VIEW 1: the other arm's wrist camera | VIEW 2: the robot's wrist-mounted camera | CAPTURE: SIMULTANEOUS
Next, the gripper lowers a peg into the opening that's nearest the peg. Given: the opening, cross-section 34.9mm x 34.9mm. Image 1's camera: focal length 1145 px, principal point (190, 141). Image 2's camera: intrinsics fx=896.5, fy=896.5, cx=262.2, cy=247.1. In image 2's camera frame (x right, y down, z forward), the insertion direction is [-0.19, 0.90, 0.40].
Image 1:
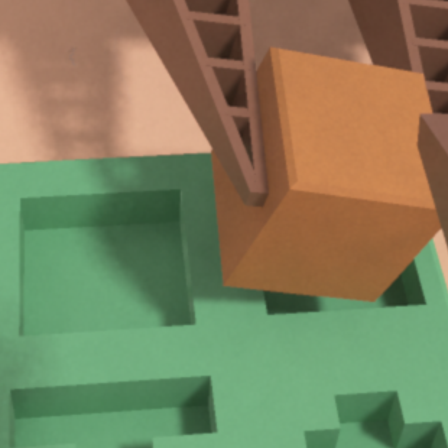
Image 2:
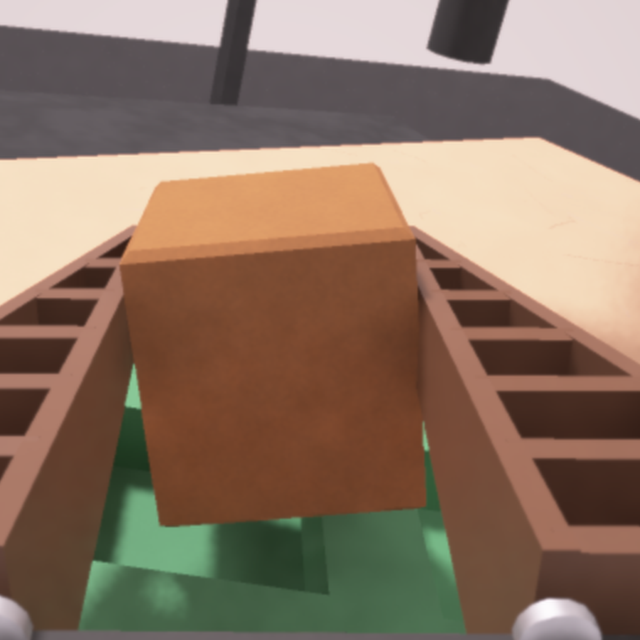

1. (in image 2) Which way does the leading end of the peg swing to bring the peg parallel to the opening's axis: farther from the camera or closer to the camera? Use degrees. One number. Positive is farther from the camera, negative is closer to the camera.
3

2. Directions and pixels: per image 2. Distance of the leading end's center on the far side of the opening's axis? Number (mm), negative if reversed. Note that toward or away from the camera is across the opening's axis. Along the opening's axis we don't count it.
2.2

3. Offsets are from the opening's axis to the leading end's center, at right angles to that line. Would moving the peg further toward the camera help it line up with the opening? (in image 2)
Yes

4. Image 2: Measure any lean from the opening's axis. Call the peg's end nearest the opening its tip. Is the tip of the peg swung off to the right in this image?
Yes.

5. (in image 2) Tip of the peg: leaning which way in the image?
Right

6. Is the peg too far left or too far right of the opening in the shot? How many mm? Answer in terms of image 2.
Right, 10.8 mm
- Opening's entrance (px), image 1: (333, 244)
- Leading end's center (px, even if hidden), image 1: (288, 227)
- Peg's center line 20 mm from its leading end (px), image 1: (325, 176)
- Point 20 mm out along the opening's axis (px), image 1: (344, 188)
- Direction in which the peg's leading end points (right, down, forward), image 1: [-0.31, 0.58, 0.75]
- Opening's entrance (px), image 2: (206, 488)
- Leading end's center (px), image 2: (289, 451)
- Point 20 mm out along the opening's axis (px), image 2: (230, 375)
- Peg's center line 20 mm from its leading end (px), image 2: (277, 327)
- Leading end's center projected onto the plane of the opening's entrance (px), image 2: (278, 496)
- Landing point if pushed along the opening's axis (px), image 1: (285, 250)
